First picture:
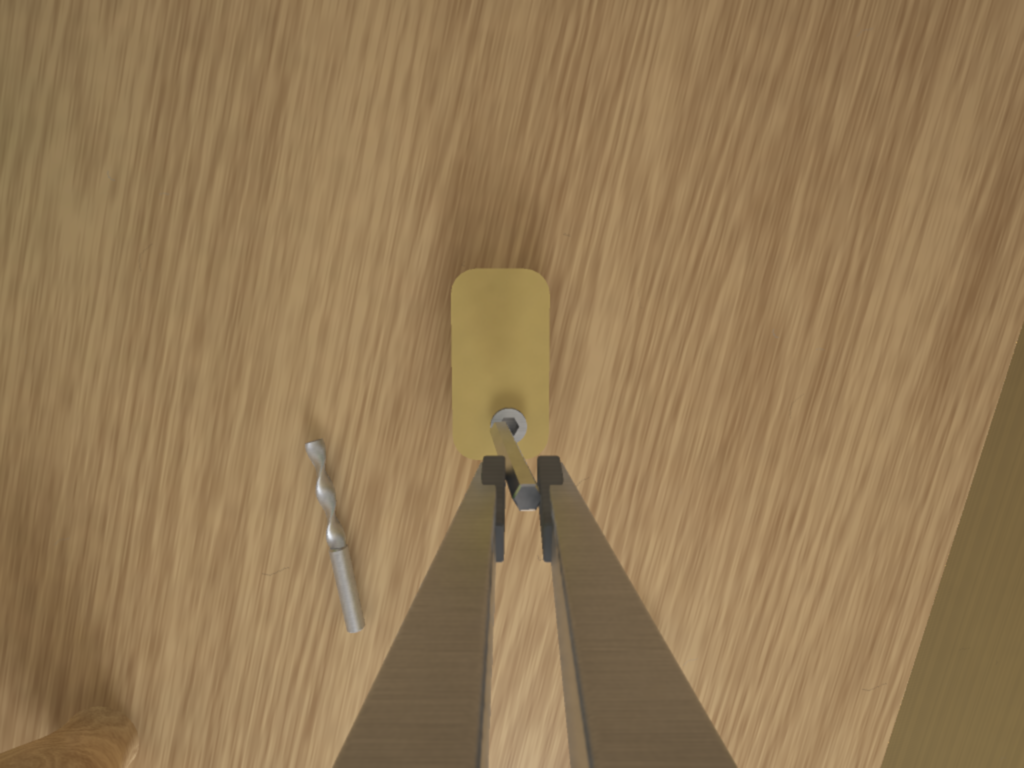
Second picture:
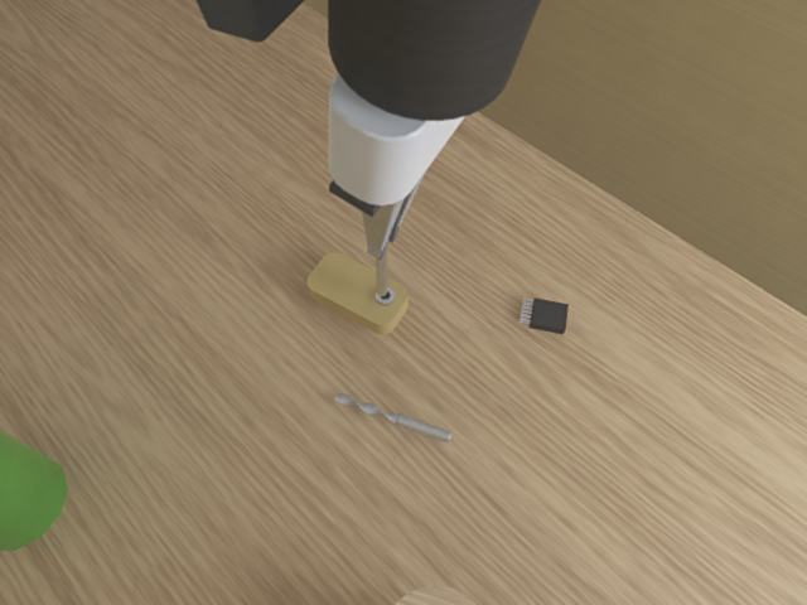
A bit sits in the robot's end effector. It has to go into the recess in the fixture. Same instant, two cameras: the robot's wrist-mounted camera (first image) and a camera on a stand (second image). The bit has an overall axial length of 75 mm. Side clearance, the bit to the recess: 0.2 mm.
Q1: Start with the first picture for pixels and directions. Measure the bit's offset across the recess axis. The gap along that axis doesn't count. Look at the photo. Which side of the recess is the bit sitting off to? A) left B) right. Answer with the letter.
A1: A

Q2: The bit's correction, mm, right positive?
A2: 3.7 mm

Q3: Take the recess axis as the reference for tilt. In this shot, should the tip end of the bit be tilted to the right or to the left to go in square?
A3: It should be tilted to the right.

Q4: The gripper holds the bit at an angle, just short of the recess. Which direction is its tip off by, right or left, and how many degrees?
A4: Left, 3.7 degrees

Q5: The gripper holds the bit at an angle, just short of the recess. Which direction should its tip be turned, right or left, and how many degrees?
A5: Right, 3.7 degrees
